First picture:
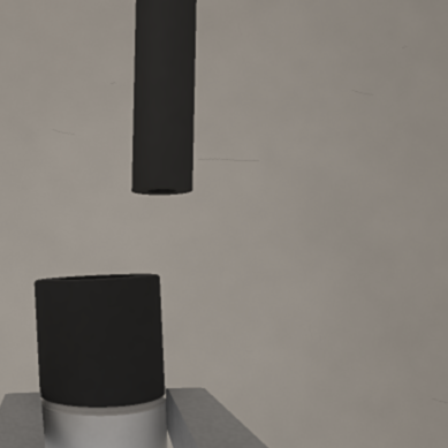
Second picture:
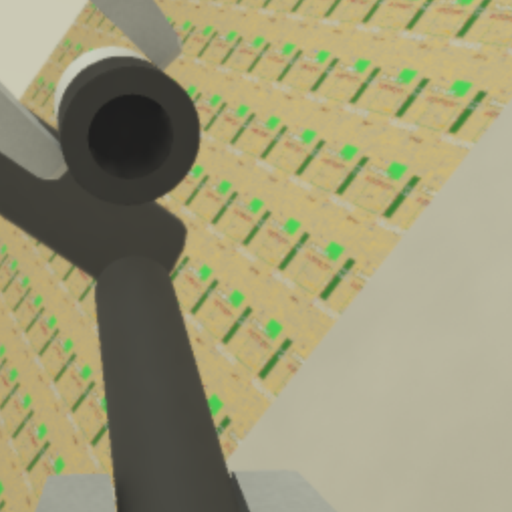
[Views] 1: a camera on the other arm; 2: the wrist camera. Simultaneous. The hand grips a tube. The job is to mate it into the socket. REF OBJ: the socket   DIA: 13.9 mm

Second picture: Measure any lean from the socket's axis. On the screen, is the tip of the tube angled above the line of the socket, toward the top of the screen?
Yes
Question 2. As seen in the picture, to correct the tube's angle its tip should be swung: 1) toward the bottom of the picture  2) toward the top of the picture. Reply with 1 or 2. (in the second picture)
1
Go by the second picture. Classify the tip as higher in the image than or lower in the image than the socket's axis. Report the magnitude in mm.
Lower, 21.7 mm
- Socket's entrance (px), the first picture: (96, 277)
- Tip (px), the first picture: (161, 191)
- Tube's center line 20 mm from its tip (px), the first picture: (163, 94)
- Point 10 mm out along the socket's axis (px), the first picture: (93, 222)
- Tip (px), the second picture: (134, 293)
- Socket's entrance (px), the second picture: (130, 137)
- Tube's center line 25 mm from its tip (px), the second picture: (147, 361)
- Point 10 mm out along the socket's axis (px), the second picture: (136, 146)
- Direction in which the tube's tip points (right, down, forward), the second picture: [0.07, -0.35, 0.93]
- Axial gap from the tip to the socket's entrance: 16.4 mm
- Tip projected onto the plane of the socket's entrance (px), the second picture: (124, 265)
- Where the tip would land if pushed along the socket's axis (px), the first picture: (165, 270)
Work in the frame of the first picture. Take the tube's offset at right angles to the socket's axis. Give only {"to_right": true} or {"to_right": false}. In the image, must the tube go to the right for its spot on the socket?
{"to_right": false}
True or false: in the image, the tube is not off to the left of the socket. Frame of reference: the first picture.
True
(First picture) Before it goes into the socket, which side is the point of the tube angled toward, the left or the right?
It's angled toward the left.
